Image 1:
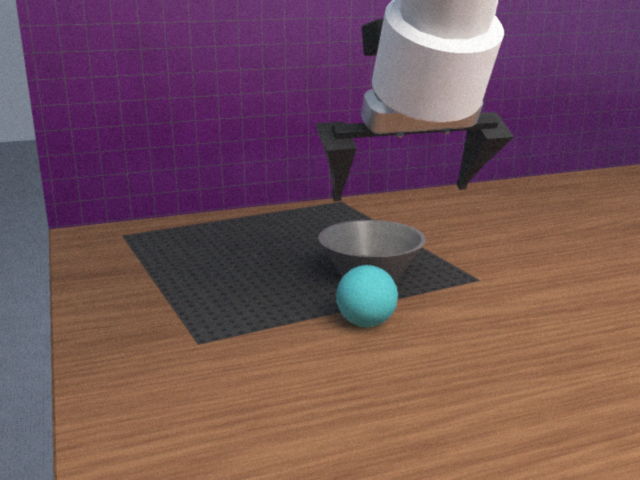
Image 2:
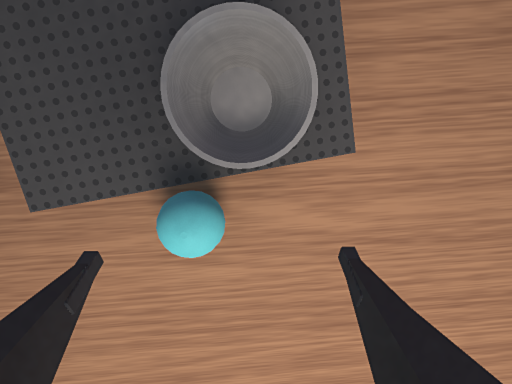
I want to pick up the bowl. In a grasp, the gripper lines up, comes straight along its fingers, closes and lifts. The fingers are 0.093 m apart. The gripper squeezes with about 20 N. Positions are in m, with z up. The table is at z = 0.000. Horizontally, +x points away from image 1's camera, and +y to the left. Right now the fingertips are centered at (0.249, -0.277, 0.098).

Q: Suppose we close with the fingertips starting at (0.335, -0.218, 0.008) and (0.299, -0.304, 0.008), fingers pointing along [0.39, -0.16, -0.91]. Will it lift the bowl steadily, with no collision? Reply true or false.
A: true
